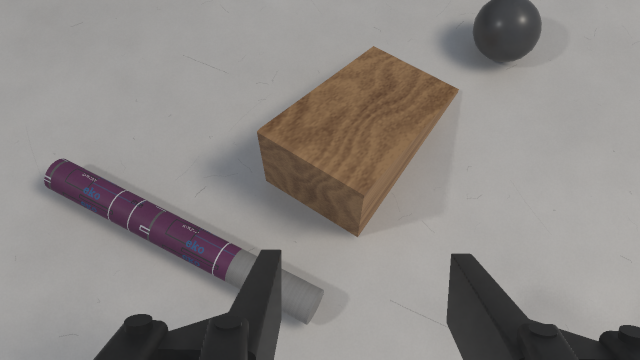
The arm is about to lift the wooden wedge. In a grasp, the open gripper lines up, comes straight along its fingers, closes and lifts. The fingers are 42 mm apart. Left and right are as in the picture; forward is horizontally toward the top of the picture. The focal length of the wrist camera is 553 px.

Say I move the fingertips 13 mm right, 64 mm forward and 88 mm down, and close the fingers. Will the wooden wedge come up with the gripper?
No.

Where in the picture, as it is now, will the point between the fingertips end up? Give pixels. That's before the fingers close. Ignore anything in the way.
(374, 205)

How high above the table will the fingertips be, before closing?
18 mm

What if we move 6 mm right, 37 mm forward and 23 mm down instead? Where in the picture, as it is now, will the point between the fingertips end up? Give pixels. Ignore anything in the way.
(374, 195)

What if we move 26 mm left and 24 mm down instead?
(268, 311)

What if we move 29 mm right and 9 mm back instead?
(483, 321)

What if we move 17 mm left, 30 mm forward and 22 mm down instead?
(301, 213)

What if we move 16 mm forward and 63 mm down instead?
(351, 294)

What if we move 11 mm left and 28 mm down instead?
(322, 315)

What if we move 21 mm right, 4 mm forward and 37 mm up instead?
(482, 213)
